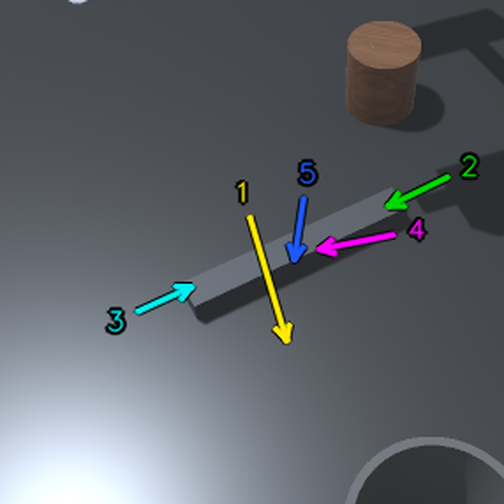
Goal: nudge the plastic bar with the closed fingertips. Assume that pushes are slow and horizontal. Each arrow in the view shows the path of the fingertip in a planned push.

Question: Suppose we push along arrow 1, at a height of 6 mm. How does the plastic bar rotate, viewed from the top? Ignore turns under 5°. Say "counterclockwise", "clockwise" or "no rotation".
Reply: counterclockwise
